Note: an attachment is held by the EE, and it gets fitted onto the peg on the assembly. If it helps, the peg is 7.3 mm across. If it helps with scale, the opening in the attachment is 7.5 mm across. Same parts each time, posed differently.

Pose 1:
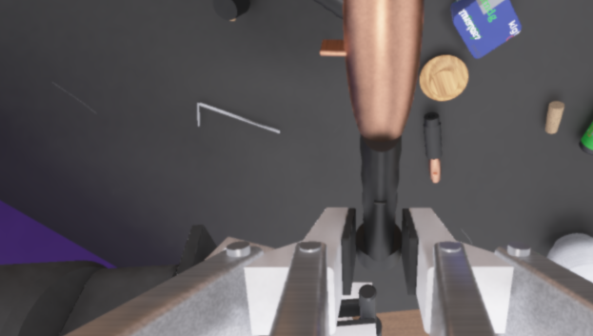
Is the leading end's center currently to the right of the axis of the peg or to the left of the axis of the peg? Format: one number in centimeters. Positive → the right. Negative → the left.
0.4

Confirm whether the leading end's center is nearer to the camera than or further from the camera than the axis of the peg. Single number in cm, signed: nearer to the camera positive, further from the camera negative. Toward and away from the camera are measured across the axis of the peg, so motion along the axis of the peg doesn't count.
-0.3

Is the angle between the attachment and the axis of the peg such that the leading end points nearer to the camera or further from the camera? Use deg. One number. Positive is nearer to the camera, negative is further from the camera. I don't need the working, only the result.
0.0

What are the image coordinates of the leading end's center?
(378, 252)

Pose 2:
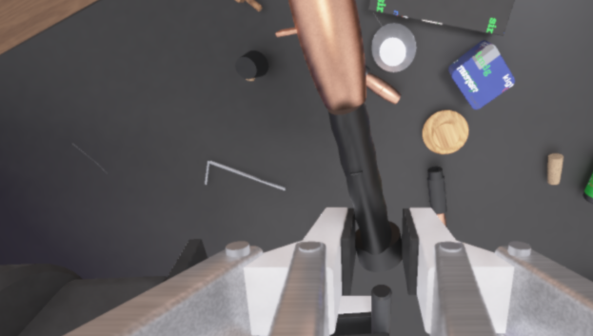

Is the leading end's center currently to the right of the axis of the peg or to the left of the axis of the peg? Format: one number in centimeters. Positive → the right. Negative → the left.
0.0

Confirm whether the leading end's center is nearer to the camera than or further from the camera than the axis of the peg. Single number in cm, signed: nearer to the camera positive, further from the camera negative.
-0.5

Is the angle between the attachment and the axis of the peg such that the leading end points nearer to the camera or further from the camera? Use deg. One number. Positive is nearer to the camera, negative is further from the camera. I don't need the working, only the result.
-0.7

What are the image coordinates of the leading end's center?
(381, 255)

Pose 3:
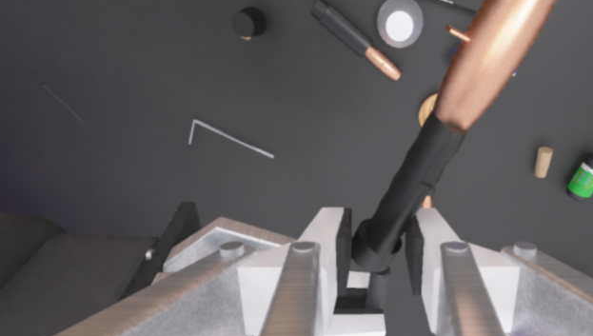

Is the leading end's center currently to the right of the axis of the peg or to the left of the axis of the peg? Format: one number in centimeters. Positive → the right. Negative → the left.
-0.5

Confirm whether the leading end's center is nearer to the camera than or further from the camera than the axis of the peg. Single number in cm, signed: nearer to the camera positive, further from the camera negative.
0.1

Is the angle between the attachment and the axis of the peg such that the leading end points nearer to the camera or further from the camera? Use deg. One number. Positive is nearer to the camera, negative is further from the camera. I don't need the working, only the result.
2.6

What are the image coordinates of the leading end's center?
(369, 253)

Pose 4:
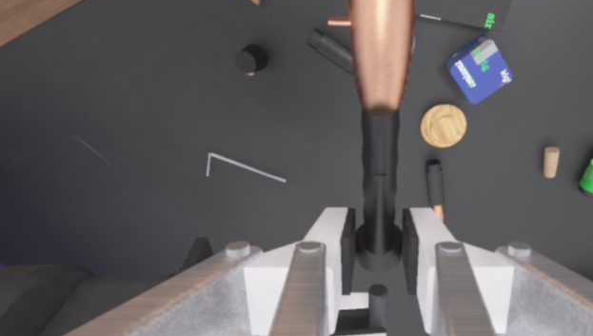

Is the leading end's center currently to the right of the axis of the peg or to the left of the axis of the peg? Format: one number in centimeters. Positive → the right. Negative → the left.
0.0

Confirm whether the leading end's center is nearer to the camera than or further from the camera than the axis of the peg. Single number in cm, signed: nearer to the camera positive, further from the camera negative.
0.0

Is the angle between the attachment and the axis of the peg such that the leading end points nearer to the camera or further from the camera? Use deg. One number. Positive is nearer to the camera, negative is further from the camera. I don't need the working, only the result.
0.0

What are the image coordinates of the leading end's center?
(378, 255)

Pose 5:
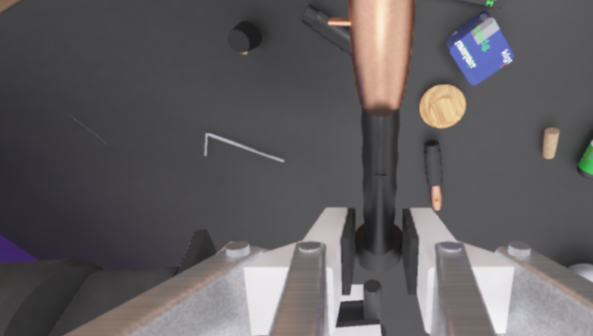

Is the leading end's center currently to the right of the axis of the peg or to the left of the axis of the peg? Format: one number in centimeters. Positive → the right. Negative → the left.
0.2

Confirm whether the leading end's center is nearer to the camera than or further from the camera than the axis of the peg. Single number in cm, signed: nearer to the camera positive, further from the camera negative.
0.2

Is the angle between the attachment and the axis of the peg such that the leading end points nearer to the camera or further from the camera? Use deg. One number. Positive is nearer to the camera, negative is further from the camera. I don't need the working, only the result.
5.1

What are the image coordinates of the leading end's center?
(378, 255)

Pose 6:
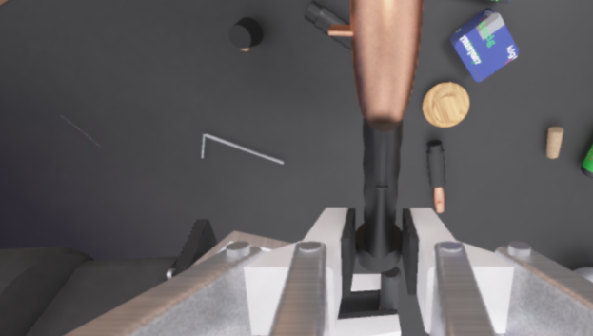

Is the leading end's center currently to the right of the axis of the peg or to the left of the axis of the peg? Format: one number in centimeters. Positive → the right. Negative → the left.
-0.5

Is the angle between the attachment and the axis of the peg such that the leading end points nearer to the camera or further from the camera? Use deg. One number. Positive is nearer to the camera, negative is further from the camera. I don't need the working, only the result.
-3.3

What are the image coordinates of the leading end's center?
(378, 254)

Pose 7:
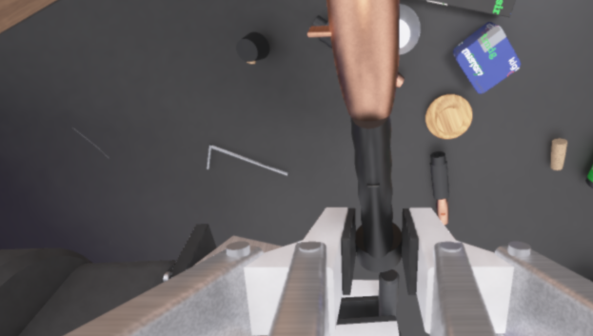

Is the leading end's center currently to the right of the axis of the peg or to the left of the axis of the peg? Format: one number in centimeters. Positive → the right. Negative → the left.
-0.4

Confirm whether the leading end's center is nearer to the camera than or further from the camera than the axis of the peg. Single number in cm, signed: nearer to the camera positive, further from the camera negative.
-0.2

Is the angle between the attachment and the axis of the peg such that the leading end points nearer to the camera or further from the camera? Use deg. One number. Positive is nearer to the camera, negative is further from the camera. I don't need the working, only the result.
-5.2

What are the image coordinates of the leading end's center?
(379, 254)

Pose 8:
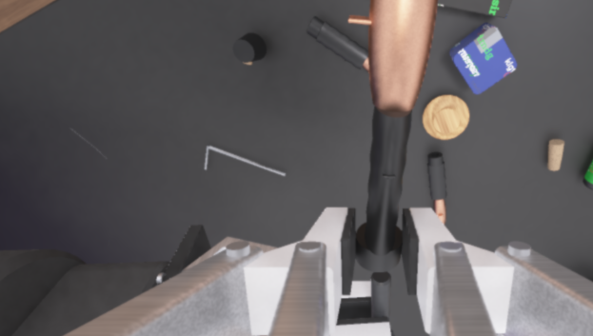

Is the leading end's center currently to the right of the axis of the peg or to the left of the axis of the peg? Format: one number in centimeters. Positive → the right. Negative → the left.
-0.1

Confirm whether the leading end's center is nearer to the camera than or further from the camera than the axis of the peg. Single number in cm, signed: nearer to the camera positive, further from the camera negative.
-0.1

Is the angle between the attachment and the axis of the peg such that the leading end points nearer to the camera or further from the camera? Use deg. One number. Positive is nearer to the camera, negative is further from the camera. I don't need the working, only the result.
-0.1

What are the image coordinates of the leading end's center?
(377, 255)
